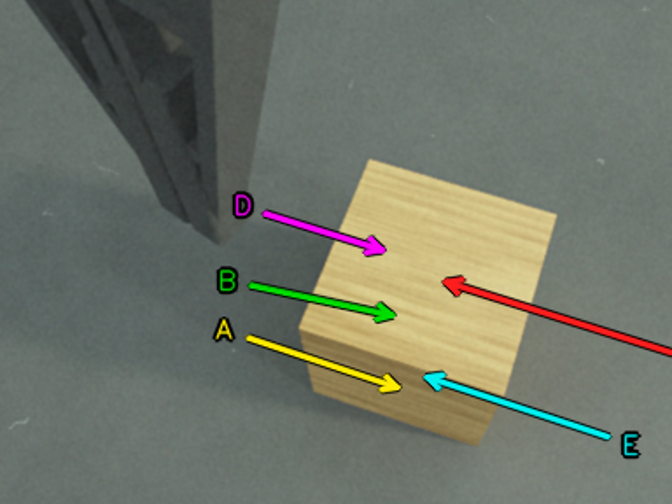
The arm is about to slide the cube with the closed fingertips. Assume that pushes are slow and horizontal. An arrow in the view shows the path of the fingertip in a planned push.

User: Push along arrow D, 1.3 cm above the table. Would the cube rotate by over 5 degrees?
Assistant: Yes
